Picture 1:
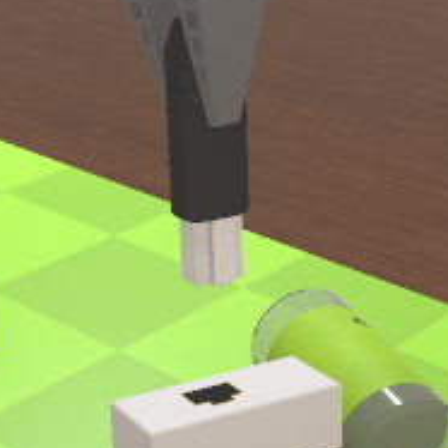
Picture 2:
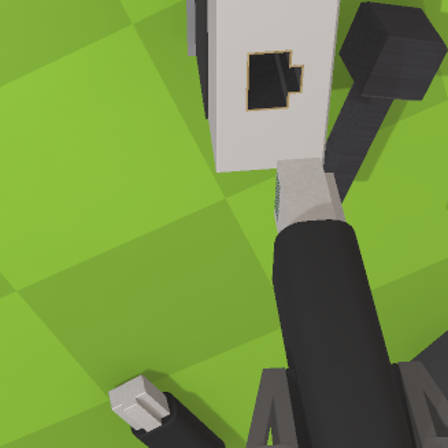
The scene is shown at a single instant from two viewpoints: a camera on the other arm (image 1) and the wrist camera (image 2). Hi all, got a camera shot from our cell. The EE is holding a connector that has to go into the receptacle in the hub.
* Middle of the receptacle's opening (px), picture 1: (211,393)
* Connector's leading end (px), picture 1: (212,278)
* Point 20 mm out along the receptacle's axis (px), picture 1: (208,311)
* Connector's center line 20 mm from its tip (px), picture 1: (209,190)
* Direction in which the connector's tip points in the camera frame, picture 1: [0.06, 0.93, 0.35]
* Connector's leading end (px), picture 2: (296,185)
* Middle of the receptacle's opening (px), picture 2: (268,81)
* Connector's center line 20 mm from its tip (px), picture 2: (318,281)
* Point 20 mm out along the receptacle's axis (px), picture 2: (285,157)
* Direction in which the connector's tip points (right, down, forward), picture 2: [-0.07, -0.72, 0.69]
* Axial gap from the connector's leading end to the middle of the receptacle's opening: 27.8 mm
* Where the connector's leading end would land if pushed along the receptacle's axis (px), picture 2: (271,76)
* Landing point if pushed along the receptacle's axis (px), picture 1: (216,393)
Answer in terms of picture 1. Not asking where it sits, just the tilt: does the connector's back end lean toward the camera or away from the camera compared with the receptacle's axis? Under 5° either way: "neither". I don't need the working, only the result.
neither
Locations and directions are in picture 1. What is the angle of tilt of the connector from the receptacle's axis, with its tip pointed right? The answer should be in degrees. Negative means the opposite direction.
0
